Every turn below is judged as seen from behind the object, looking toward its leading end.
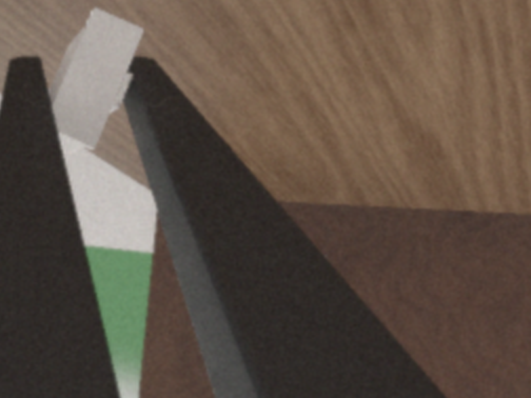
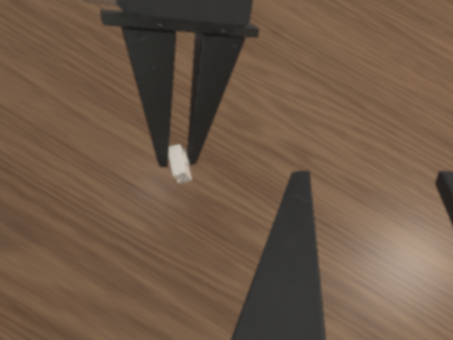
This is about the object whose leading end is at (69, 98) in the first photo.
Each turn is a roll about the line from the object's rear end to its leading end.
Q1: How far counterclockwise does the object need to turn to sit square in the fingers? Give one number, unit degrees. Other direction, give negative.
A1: 25
